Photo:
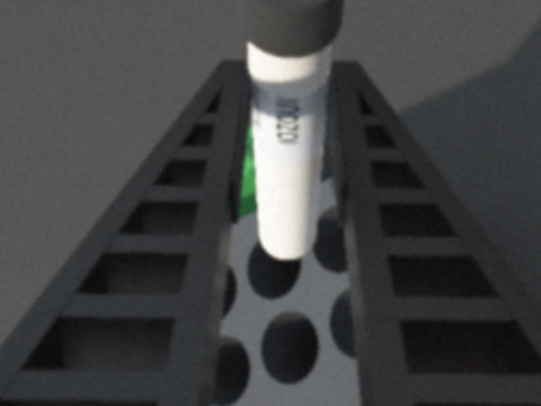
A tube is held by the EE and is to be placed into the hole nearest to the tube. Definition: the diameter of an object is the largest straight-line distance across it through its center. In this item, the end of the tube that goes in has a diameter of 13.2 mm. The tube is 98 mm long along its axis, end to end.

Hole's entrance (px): [340, 238]
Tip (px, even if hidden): [288, 233]
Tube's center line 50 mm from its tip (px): [289, 130]
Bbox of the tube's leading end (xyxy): [263, 209, 313, 257]
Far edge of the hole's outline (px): [313, 229]
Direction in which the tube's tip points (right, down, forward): [-0.01, 0.59, 0.81]
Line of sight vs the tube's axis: 22 degrees
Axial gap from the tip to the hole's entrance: 15.0 mm
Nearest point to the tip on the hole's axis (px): [309, 227]
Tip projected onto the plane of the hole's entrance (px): [320, 243]
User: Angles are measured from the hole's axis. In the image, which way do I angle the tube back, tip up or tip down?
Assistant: Tip up
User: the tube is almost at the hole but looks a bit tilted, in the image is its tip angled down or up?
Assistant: its tip is angled down.
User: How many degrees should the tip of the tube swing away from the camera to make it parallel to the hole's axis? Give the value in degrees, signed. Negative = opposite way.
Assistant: -28
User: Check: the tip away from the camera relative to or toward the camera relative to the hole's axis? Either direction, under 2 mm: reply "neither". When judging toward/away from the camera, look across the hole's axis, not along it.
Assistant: Away
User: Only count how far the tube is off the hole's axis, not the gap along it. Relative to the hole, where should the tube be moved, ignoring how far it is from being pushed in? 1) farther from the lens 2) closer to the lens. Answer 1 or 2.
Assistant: 2
